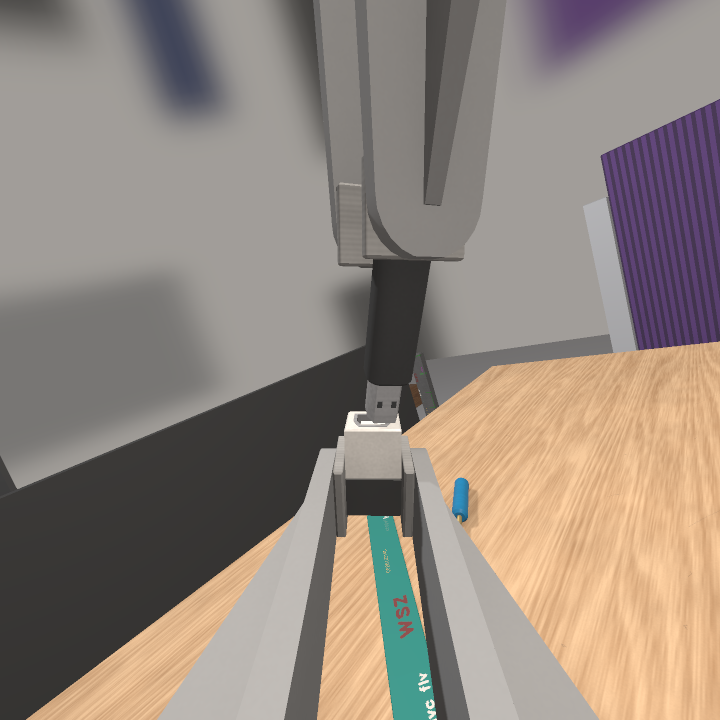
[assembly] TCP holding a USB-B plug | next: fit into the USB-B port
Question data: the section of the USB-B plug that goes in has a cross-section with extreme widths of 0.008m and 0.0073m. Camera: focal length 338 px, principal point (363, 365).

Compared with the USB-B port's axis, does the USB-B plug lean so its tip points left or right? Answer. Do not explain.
Left
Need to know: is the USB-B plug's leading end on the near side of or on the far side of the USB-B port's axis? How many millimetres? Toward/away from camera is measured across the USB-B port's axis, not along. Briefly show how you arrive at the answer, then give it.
Tip at (381, 415), USB-B port at (372, 419)
Gap along the axis ≈ 1.2 mm
Pushed straight in, it lands at (381, 419)
Its miss has a component of 0.2 px to the far side
Scale that way ≈ 1.39 px/mm
Offset = 0.2 / 1.39 = 0.1 mm
Final answer: 0.1 mm to the far side
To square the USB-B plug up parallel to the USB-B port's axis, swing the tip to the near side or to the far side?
Near side
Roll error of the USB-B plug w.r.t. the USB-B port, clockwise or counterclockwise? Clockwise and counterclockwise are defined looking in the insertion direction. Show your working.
Across its tip, its midline runs from (366, 415) to (396, 415)
Matched to the USB-B port, that would run from (366, 413) to (397, 416)
So it's rolled about 10° counterclockwise
Final answer: Counterclockwise
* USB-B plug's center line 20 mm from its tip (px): (390, 345)
